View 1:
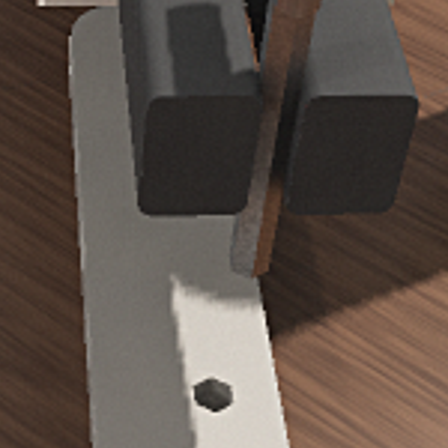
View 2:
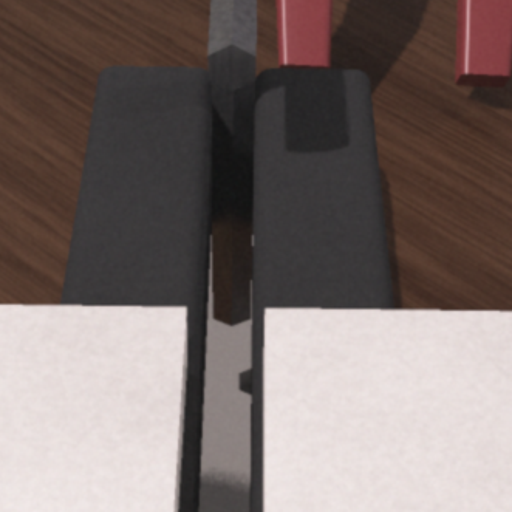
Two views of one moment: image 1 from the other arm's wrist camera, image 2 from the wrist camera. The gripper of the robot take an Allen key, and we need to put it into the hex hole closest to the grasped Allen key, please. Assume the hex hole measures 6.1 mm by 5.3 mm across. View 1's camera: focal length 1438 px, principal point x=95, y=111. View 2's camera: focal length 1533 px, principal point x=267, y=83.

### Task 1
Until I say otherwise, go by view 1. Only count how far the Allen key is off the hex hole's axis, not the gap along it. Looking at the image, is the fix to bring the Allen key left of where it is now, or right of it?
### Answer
The fix is to bring it left.
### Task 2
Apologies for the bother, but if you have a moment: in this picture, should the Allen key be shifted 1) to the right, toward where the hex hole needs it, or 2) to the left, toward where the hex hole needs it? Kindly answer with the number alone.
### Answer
2
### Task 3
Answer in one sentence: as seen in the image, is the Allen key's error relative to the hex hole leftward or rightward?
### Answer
Its error is rightward.
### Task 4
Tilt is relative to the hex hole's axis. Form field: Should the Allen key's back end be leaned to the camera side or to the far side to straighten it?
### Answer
The back end should be leaned 3° to the far side.
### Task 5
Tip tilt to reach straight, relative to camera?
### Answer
3° toward the camera.
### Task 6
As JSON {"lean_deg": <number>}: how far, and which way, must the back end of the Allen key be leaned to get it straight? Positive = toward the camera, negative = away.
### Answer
{"lean_deg": -3}
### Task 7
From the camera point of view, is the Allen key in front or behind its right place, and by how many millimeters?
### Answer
Behind, 7.0 mm
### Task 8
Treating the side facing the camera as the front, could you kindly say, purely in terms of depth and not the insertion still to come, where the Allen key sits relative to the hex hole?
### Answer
Behind it
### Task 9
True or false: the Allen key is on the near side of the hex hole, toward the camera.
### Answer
False
